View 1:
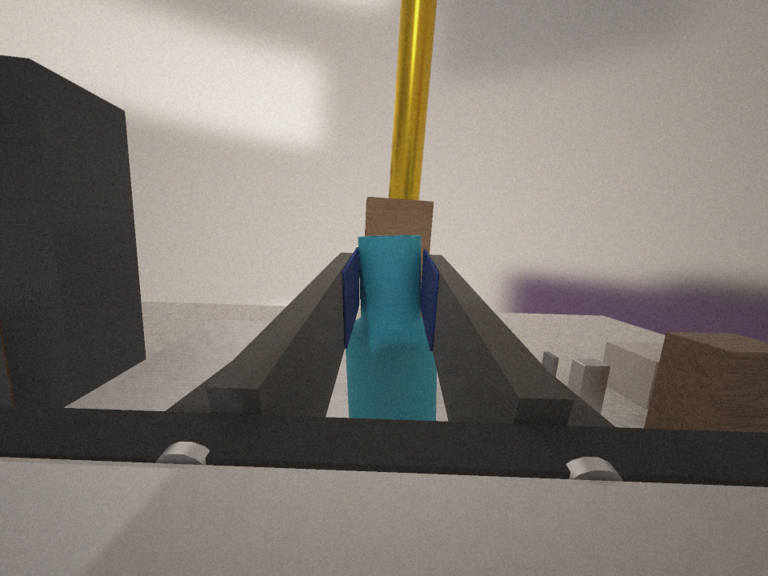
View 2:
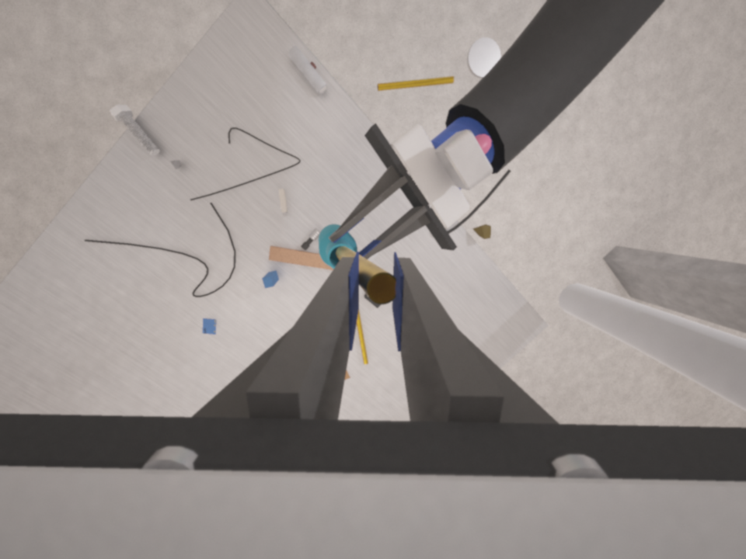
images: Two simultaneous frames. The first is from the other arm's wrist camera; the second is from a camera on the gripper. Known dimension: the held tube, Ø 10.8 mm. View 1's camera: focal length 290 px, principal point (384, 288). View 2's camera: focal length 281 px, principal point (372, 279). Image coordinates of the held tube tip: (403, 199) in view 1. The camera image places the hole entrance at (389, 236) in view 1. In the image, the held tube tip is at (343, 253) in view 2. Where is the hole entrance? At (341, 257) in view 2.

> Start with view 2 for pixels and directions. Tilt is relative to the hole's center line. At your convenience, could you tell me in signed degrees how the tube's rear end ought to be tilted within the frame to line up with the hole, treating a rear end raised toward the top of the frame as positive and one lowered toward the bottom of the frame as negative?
-6°
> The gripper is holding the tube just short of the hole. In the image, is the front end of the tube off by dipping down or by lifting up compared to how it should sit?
down
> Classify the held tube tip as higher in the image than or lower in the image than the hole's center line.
Higher
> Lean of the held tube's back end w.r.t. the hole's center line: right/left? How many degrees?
1 degree right
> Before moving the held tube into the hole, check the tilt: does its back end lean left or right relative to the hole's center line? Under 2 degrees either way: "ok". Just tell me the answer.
ok
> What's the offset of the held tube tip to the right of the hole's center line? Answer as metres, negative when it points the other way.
0.000
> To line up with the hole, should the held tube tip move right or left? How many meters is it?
0.000 m
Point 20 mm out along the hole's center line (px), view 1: (388, 179)
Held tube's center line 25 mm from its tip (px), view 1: (409, 119)
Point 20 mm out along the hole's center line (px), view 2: (343, 263)
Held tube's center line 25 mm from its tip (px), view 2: (346, 256)
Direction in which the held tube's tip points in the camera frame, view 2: [-0.20, -0.18, 0.96]
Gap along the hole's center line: 0.013 m
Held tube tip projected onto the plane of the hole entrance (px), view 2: (341, 249)
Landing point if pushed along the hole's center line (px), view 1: (403, 236)
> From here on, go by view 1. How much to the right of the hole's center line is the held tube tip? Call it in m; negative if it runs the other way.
0.005
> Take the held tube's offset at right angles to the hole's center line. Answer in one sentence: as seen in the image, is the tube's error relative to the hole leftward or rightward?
Its error is rightward.
